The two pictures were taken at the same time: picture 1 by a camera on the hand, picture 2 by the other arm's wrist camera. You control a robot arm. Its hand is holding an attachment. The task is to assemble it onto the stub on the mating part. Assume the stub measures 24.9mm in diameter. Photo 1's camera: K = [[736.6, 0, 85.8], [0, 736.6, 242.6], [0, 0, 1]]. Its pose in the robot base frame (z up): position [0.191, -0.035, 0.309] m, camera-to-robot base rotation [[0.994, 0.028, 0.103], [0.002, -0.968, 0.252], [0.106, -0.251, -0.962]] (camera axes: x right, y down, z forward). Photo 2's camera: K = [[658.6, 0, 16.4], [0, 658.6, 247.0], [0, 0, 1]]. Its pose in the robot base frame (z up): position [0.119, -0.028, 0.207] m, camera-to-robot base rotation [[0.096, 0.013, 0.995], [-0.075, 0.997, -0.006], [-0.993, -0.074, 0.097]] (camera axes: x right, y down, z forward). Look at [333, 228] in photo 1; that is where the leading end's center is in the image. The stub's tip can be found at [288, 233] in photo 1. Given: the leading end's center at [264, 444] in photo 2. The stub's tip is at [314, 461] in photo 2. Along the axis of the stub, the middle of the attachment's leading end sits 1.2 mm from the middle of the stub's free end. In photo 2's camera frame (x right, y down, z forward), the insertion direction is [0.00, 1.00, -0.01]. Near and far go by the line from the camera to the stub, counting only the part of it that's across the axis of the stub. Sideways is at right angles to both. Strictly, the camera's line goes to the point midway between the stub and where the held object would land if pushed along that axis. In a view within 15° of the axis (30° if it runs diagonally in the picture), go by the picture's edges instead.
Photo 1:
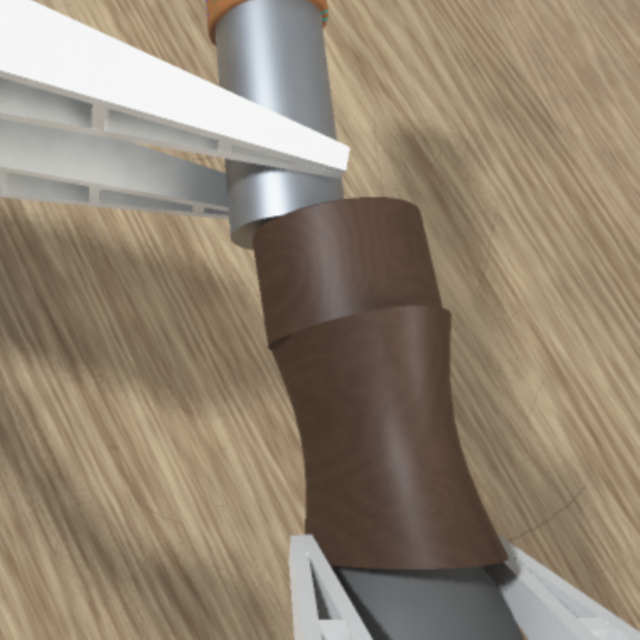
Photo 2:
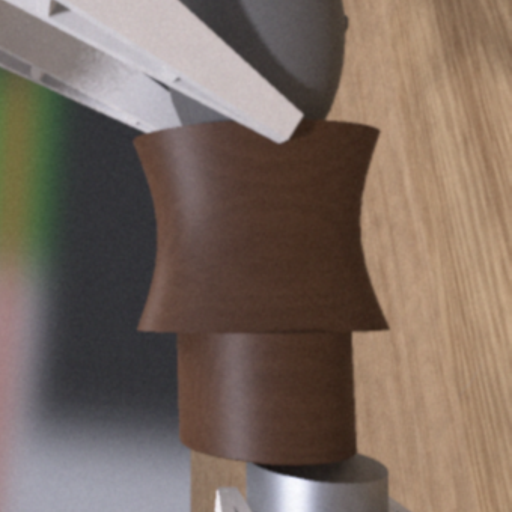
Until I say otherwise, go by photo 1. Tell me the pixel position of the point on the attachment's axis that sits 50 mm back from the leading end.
[381, 478]
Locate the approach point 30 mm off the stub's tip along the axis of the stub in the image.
[302, 371]
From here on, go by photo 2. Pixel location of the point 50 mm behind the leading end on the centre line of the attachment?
[256, 201]
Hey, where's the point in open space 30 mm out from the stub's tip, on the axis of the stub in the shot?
[313, 305]
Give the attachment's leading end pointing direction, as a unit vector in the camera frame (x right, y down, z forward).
[0.01, 1.00, -0.07]
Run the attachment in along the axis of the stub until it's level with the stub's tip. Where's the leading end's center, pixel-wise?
[264, 449]
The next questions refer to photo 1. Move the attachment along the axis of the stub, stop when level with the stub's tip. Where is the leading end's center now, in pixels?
[333, 223]
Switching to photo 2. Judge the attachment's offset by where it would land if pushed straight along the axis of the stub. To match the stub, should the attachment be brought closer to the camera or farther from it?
Closer
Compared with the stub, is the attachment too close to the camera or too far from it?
Too far
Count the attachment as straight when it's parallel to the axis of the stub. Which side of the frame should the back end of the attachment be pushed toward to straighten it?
Right
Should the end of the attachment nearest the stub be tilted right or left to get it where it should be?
left
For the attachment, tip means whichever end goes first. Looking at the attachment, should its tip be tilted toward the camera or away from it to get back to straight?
away
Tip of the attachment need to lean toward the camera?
No
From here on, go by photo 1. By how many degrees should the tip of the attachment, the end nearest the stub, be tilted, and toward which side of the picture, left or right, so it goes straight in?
3° to the right
